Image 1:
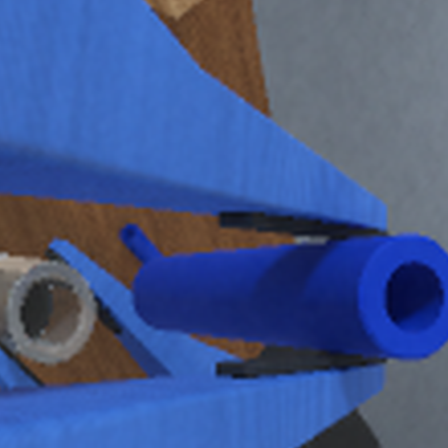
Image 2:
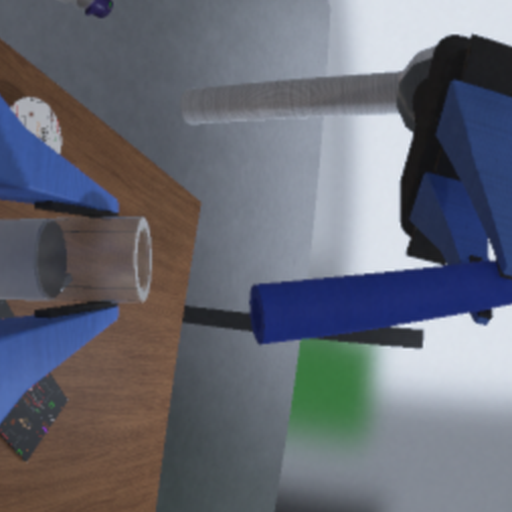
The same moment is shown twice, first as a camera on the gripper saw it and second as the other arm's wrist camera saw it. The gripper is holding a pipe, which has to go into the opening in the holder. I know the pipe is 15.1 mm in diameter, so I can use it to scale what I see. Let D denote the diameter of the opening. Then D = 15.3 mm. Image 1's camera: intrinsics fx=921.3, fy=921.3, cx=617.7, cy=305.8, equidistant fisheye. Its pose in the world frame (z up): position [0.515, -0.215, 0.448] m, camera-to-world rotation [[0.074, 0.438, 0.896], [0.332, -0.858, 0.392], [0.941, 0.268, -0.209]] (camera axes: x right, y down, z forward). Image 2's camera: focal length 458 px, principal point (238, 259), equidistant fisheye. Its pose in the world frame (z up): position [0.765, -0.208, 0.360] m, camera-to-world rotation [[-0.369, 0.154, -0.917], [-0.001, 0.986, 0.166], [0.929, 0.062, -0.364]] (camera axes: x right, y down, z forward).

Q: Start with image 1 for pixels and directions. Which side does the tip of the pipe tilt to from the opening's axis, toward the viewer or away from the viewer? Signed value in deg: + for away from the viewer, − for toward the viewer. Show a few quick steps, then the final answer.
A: If it were straight, the pipe would be seen about 30° from end-on
It's seen about 18° from end-on
Its tail end leans 30 - 18 = 12° toward the viewer, so its tip points away from the viewer
Answer: +12
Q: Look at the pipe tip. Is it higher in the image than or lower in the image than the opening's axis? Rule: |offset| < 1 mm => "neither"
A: Higher
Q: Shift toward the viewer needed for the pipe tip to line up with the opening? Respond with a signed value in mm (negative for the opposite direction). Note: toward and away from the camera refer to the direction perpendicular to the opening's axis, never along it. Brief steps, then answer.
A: Image 1: tip at (165, 293), opening at (52, 313)
Image 2: tip at (256, 314), opening at (143, 259)
Let g be the gap along the axis, d the offset away from image 1's camera, and s the offset downward in image 1
s ≈ -8.7 mm
In image 1 it looks 22.3 mm out along the axis: 0.4 g + 0.92 d + 0.05 s = 22.3
In image 2 it looks 27.5 mm out along the axis: 0.98 g - 0.17 d - 0.1 s = 27.5
Solving: g = 29.3 mm, d = 12.0 mm
Answer: +12.0
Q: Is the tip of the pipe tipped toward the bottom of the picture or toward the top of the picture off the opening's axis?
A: Down
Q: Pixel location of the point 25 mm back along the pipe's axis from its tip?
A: (207, 294)
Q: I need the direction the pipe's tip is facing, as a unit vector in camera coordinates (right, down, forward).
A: [-0.73, -0.02, 0.69]
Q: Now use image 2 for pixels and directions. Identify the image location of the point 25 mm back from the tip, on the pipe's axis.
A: (348, 304)
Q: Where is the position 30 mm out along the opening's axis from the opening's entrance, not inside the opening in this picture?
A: (258, 259)
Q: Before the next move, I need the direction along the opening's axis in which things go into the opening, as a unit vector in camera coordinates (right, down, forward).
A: [-1.00, 0.00, 0.00]
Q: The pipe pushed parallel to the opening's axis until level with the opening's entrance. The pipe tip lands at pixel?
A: (139, 313)
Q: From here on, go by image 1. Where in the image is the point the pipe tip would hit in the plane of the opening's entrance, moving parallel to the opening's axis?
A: (104, 283)
